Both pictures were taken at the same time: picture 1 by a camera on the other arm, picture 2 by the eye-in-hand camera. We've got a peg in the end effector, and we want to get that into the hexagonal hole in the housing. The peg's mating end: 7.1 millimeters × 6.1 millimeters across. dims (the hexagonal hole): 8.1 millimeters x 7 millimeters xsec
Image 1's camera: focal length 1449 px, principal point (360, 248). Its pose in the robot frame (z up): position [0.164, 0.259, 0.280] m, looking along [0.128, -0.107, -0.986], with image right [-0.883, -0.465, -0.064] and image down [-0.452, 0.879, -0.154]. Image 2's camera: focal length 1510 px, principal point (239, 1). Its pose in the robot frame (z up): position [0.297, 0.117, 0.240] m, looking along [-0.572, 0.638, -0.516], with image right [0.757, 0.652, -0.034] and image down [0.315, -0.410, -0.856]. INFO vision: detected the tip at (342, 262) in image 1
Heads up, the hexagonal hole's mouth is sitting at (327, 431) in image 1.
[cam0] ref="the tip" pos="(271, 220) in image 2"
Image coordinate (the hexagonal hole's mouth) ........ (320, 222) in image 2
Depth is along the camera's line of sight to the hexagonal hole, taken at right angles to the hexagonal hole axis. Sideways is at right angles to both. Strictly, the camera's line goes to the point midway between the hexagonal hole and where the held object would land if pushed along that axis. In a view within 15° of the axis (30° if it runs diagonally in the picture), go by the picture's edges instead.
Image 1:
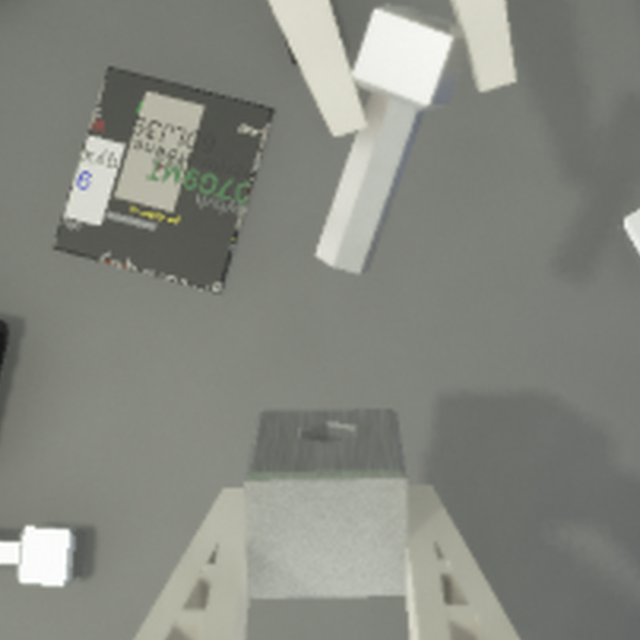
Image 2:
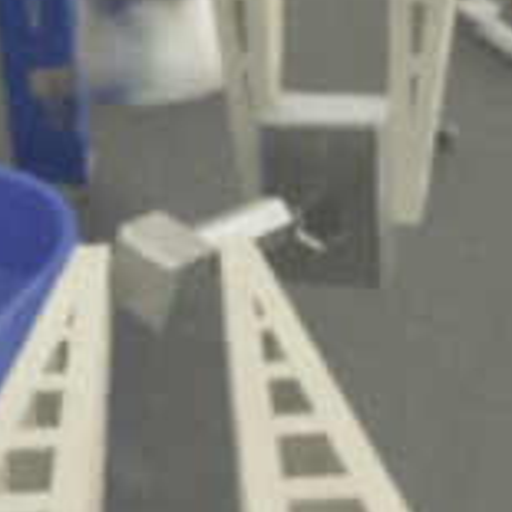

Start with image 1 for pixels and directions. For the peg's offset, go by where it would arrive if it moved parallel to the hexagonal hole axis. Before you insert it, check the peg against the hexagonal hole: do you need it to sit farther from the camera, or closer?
Farther
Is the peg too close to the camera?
Yes.
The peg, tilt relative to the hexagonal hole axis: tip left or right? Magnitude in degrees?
Left, 19.4 deg
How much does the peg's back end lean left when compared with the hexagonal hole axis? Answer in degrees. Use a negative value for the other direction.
-19.4
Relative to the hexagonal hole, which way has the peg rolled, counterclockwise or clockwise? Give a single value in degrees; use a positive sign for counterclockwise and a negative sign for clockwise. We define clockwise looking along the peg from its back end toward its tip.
-20.3
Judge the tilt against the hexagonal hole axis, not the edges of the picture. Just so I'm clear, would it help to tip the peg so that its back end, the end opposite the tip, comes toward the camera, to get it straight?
No
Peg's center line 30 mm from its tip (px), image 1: (422, 31)
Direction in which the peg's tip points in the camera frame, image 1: [-0.32, 0.92, 0.23]
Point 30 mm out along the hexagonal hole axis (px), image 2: (281, 295)
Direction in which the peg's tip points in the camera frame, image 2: [0.54, -0.12, 0.83]
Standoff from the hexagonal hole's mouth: 24.5 mm
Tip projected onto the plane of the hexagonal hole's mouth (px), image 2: (304, 167)
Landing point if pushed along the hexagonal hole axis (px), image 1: (345, 453)
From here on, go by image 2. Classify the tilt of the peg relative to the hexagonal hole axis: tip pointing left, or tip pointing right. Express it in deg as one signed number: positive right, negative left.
18.8
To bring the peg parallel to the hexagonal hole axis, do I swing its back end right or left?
Right
